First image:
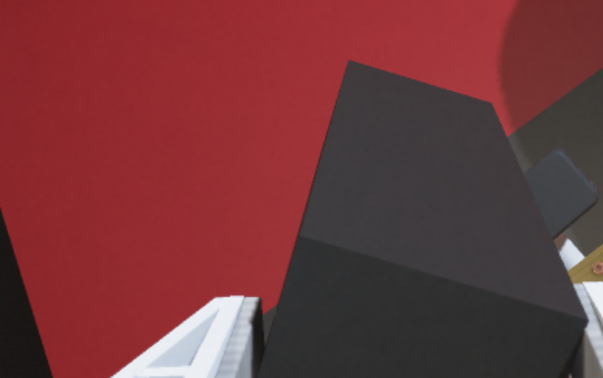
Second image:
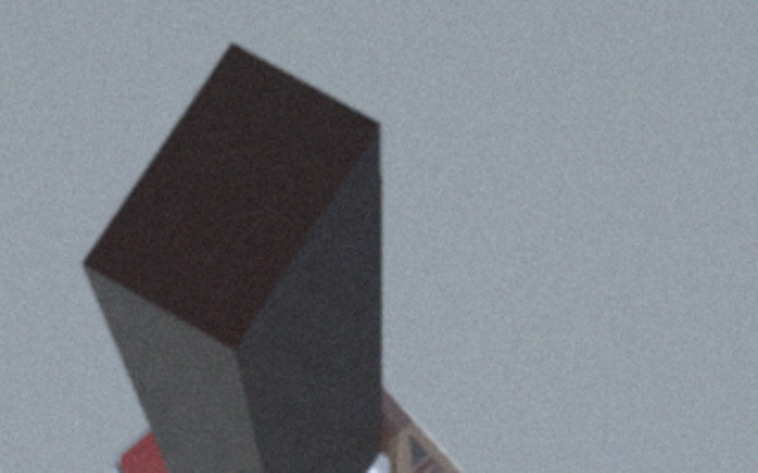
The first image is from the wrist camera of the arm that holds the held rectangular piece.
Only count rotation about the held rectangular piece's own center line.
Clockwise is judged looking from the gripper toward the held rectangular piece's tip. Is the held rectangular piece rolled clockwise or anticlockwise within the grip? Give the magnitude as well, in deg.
Clockwise, 20 deg
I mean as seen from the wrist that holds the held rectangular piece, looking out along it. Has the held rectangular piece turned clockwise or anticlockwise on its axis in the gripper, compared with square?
Clockwise
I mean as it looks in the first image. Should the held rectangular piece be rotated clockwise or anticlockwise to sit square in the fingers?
Anticlockwise
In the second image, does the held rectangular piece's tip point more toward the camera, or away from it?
Toward
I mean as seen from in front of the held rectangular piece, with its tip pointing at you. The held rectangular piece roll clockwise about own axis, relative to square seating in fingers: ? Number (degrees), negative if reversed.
-20
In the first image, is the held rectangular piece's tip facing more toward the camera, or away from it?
Away
